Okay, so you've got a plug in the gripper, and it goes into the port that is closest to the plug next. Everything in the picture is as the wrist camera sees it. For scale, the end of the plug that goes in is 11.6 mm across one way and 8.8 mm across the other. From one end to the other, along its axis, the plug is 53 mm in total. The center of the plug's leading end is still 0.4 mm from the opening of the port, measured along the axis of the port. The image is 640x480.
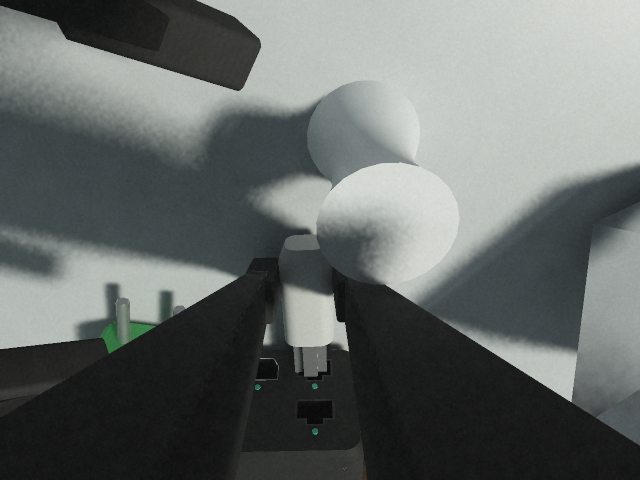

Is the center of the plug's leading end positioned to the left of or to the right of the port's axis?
left

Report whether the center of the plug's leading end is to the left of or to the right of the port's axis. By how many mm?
left, 1.2 mm
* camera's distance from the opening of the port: 18.2 cm
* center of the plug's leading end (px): (311, 365)

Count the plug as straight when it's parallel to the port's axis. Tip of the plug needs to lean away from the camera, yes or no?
Yes

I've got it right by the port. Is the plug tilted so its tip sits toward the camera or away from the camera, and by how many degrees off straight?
Tip toward the camera, 2.7°
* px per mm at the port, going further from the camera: 2.1
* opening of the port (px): (314, 368)
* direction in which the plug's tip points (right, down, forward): [0.03, 0.87, 0.49]

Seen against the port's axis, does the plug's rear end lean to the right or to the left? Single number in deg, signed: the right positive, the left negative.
-1.1
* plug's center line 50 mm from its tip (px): (305, 251)

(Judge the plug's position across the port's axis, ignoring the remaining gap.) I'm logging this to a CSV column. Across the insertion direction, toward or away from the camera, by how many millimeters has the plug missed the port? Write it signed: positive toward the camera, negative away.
-0.8

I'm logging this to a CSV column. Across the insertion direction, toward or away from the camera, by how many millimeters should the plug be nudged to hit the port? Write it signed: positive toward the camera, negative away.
0.8
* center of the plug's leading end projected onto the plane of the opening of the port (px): (311, 366)
